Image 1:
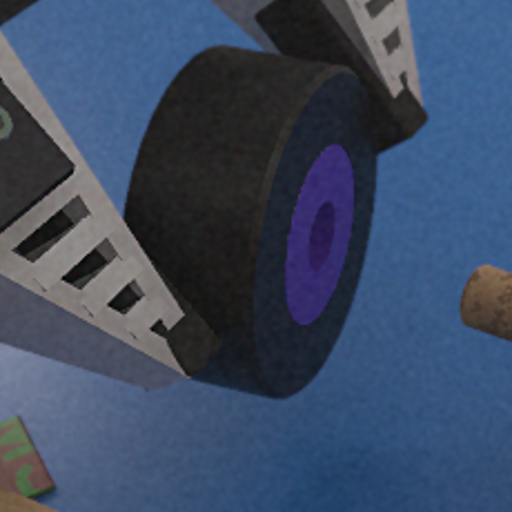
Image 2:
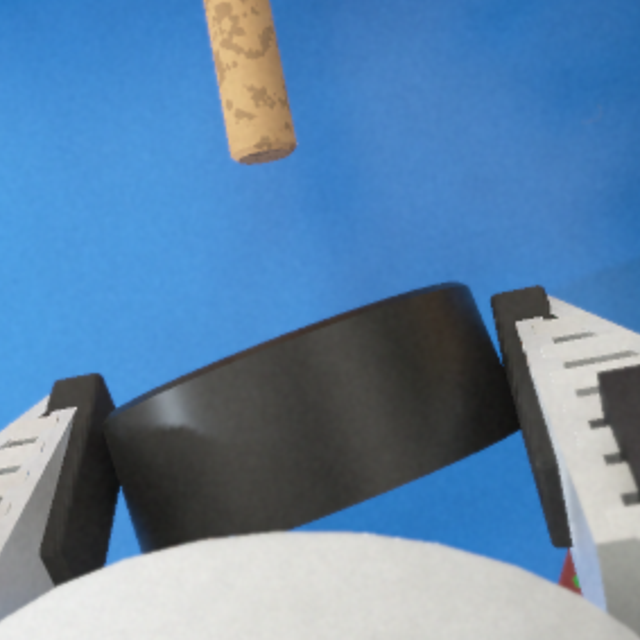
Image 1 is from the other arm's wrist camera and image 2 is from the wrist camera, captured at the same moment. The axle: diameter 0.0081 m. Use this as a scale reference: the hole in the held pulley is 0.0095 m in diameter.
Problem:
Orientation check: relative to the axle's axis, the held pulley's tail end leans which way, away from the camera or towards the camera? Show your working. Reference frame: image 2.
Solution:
If it were straight, the held pulley would be seen about 87° from end-on
It's seen about 86° from end-on
Its tail end leans 87 - 86 = 1° towards the camera, so its leading end points away from the camera
Final answer: Towards
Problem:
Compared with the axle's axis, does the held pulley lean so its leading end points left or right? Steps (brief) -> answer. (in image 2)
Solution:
Leading end at [286, 351]
10 mm back along its center line: [317, 435]
If it were straight, that would be at [302, 439]
The difference has a component of 15.4 px right
At about 8.79 px/mm, that's 15.4 / 8.79 = 1.8 mm
Its tail end leans asin(1.8 / 10) = 10° that way, so its leading end points left
Final answer: Left
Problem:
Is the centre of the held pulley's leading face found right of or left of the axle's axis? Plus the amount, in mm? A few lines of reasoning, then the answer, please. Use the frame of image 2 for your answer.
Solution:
Leading end at [286, 351], axle at [265, 156]
Gap along the axis ≈ 23.0 mm
Pushed straight on, it lands at [252, 161]
Its miss has a component of 13.6 px left
Scale that way ≈ 8.25 px/mm
Offset = 13.6 / 8.25 = 1.6 mm
Final answer: 1.6 mm left
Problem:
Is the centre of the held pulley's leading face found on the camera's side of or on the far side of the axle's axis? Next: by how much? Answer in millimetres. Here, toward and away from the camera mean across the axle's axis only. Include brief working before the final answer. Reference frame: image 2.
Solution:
Image 2: leading end at [286, 351], axle at [265, 156]
Image 1: leading end at [322, 236], axle at [471, 293]
Let g be the gap along the axis, d the offset away from image 2's camera, and s the offset to the right in image 2
s ≈ -1.6 mm
In image 2 it looks 22.7 mm out along the axis: 0.97 g + 0.23 d = 22.7
In image 1 it looks -0.6 mm across the axis (down is positive): 0.57 d + 0.82 s = -0.6
Solving: g = 23.1 mm, d = 1.2 mm
Final answer: 1.2 mm to the far side
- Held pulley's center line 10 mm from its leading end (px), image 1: [252, 221]
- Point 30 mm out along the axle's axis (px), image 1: [269, 222]
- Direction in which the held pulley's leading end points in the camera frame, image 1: [0.96, 0.21, -0.18]
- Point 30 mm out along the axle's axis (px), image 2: [311, 410]
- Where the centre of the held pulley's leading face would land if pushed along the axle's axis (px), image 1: [477, 290]
